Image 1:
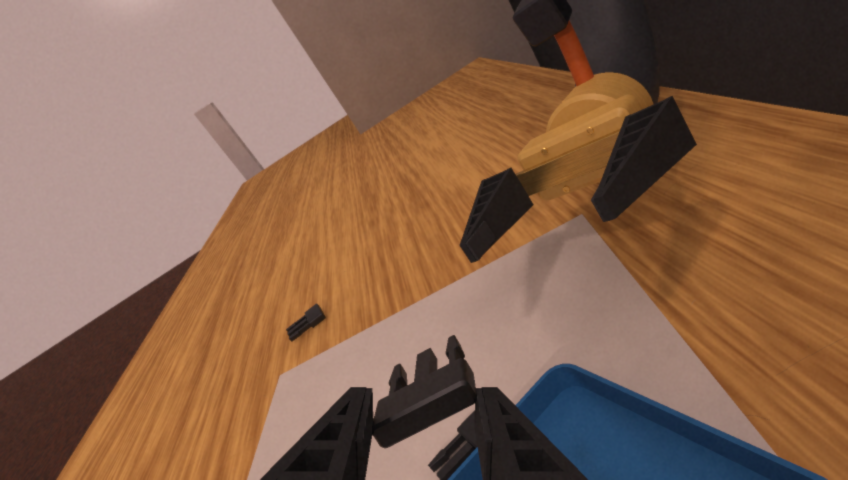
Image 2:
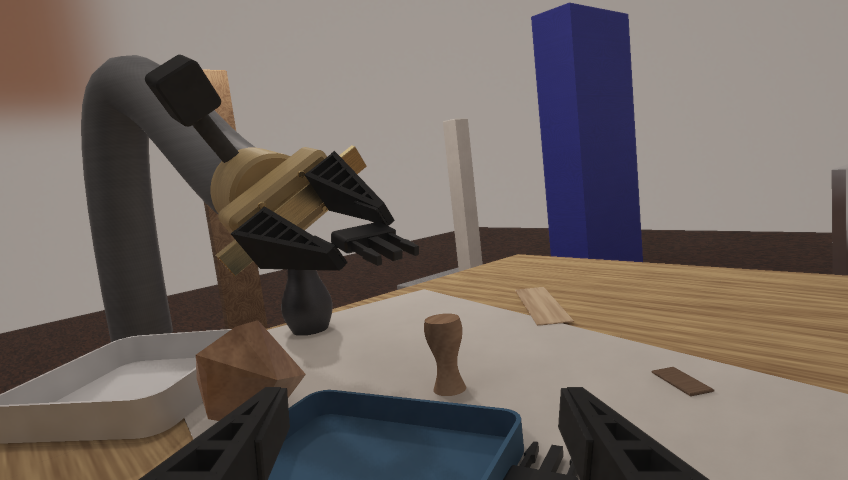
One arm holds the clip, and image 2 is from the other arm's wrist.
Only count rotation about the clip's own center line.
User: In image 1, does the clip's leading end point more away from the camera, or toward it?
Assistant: Away
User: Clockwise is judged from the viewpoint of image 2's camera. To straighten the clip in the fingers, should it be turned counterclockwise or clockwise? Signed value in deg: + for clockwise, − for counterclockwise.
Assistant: -30
